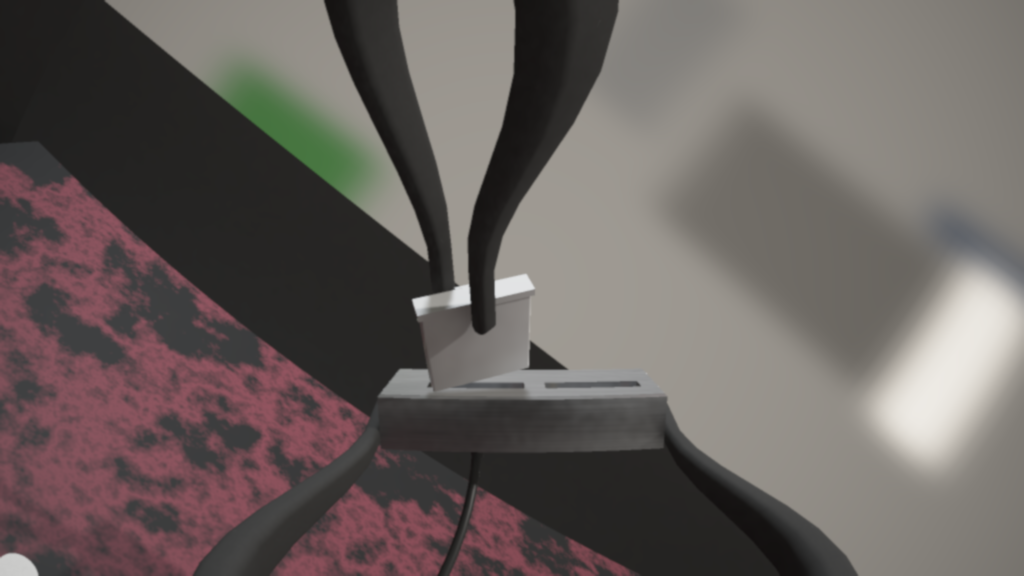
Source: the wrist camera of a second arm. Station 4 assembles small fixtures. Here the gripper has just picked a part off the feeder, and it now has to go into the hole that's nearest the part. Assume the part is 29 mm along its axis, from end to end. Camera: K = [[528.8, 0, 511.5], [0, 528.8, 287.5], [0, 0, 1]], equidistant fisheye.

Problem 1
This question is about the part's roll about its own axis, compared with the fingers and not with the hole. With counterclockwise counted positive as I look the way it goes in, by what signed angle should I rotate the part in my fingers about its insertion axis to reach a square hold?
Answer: 28°
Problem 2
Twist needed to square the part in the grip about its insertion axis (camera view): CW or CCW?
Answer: CCW
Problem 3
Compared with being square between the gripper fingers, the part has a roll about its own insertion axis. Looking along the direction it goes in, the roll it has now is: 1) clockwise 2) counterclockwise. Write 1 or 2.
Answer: 1
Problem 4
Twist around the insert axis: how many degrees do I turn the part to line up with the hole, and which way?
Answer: 19°, clockwise
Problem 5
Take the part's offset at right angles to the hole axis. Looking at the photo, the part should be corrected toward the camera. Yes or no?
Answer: No
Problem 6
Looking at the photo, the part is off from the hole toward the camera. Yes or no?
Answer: Yes
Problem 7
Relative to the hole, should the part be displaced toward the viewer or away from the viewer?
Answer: Away from the viewer
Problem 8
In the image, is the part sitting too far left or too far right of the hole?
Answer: Right
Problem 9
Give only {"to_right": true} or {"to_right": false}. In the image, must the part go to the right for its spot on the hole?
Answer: {"to_right": false}
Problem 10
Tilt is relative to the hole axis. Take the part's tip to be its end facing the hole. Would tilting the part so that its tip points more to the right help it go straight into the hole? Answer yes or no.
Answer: no
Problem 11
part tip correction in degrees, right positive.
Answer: -2
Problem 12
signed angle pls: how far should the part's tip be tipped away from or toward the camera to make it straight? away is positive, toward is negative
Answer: -34°
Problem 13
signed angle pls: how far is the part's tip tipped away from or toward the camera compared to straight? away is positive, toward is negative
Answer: +34°
